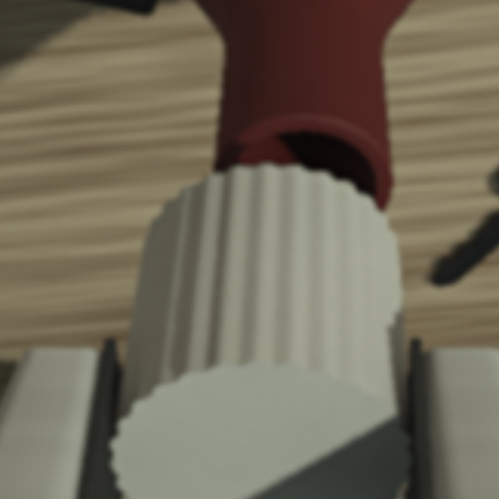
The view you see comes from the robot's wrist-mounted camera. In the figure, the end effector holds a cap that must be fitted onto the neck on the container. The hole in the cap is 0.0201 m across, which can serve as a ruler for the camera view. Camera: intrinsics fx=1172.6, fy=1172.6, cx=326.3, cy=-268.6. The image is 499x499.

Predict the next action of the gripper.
Move the cap 3.0 mm to the right and 3.9 mm further from the camera. Then guide it straight on.
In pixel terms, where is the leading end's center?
(270, 258)
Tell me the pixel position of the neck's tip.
(302, 187)
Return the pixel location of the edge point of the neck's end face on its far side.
(300, 252)
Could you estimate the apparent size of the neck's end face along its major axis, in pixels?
182 px
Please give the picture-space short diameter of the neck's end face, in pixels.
135 px
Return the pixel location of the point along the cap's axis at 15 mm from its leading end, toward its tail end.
(264, 413)
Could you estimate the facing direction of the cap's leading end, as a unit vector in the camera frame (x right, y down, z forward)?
[-0.01, -0.44, 0.90]
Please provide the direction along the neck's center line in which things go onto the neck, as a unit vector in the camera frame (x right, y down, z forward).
[-0.01, -0.42, 0.91]
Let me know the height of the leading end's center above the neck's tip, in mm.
12.3 mm
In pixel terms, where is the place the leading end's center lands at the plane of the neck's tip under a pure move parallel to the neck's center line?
(274, 158)
